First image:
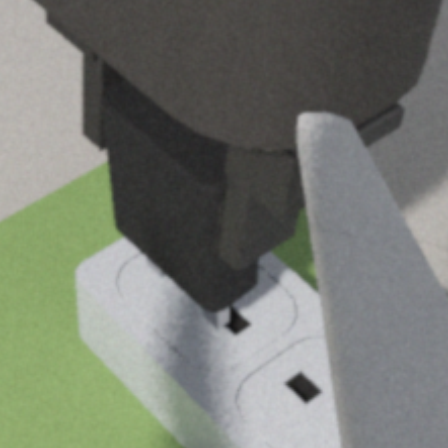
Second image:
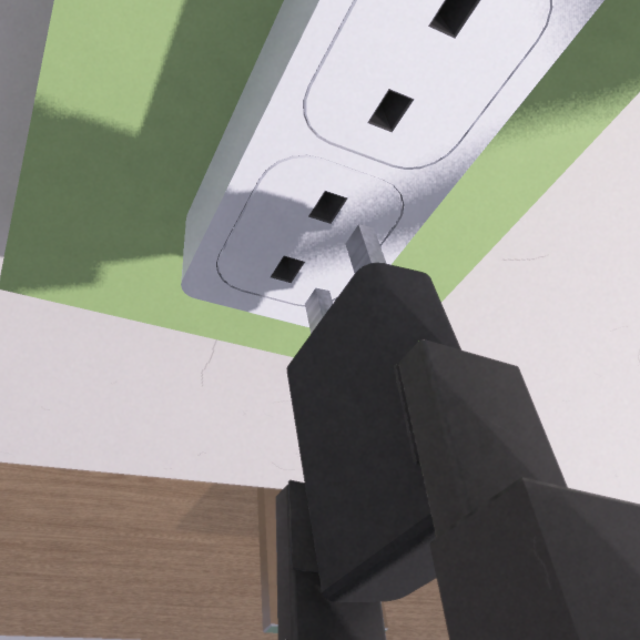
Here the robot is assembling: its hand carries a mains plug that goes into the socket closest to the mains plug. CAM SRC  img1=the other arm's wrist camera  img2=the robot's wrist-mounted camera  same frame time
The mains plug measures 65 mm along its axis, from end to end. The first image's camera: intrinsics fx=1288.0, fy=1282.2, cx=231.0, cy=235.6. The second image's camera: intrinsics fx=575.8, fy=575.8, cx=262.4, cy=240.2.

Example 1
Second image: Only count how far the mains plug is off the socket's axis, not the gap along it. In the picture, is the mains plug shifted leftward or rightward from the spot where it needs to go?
It's shifted rightward.
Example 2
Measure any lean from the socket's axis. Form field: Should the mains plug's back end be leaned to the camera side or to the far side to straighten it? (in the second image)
The back end should be leaned 2° to the camera side.
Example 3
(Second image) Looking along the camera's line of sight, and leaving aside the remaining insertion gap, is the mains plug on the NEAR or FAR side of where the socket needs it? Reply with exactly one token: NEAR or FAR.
FAR
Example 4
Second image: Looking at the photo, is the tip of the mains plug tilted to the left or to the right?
To the left.
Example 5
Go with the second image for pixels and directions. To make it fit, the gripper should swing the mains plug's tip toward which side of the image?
Right
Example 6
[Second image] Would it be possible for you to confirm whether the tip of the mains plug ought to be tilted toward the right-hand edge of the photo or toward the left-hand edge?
It ought to be tilted toward the right-hand edge.
